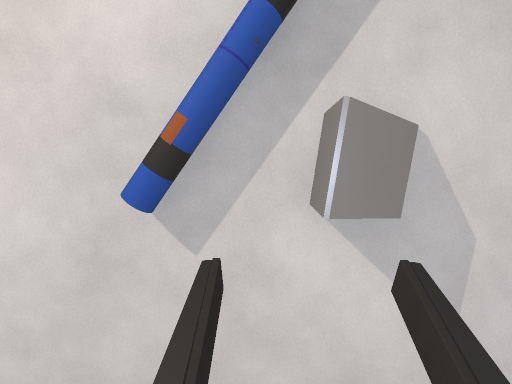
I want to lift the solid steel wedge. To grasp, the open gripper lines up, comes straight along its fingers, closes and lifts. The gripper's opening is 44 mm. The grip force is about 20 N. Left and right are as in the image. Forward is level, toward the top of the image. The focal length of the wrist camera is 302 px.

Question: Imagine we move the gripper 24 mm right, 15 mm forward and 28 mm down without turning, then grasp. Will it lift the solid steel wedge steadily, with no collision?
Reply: No

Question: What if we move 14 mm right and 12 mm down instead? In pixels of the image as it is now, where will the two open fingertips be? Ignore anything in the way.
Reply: [276, 258] and [427, 260]

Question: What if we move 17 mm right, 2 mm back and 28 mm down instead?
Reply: [282, 249] and [409, 251]
